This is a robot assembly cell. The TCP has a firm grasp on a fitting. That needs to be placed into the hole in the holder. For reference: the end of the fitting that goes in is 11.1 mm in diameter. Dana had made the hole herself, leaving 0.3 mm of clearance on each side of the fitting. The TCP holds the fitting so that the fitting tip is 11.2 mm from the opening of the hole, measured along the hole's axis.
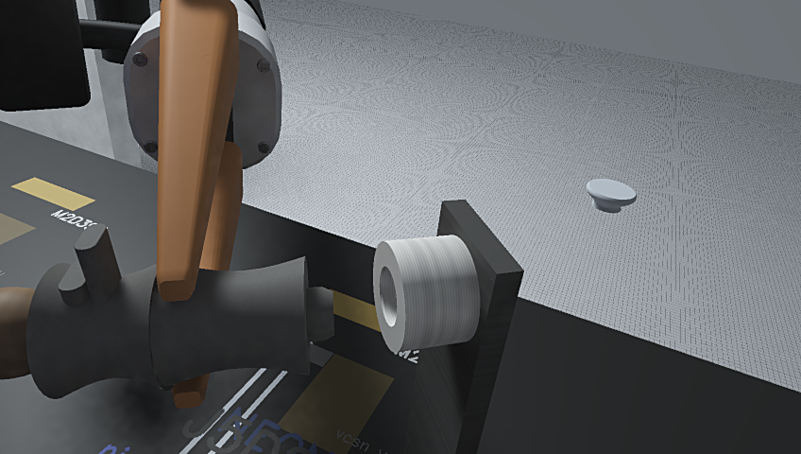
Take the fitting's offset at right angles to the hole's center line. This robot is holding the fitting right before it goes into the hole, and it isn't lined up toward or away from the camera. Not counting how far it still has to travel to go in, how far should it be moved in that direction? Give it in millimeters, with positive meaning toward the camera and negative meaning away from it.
+2.9 mm
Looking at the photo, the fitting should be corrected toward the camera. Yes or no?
Yes
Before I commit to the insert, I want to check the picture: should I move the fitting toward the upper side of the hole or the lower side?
Move it toward the upper side in the picture.
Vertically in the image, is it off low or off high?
Low
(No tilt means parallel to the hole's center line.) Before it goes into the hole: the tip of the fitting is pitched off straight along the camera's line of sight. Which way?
Toward the lens
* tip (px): [333, 313]
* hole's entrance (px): [387, 296]
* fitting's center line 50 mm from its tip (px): [76, 328]
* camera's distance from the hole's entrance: 11.4 cm
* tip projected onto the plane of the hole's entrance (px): [385, 306]
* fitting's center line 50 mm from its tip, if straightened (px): [58, 348]
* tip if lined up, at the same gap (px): [334, 302]
